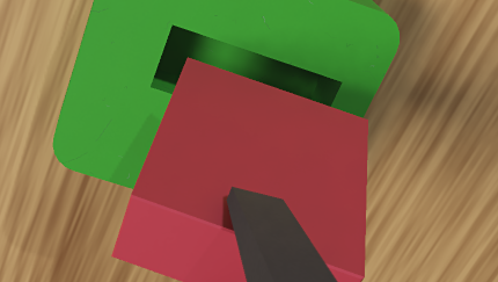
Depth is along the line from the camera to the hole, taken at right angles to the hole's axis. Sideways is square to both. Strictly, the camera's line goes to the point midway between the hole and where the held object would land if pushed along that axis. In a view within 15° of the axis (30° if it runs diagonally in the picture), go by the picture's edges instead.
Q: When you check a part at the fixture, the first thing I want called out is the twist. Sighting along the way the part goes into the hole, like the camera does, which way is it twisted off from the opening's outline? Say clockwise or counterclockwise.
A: counterclockwise
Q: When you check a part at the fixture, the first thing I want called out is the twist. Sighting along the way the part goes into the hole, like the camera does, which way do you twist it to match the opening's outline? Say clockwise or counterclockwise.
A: clockwise
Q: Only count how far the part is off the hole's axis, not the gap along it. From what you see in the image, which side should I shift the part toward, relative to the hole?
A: The left
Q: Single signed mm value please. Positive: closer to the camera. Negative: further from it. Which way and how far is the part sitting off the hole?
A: -5.6
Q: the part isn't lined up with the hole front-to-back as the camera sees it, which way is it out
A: back, away from the camera
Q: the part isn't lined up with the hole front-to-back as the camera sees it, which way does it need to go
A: forward, toward the camera
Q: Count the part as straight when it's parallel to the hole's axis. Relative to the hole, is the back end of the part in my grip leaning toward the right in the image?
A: No
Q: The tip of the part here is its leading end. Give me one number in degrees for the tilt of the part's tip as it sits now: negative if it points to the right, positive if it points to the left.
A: -15.4°
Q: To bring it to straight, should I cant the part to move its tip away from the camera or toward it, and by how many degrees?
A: Tip away from the camera, 3.7°
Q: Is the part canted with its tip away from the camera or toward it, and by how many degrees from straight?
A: Tip toward the camera, 3.7°
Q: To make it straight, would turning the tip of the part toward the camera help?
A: No
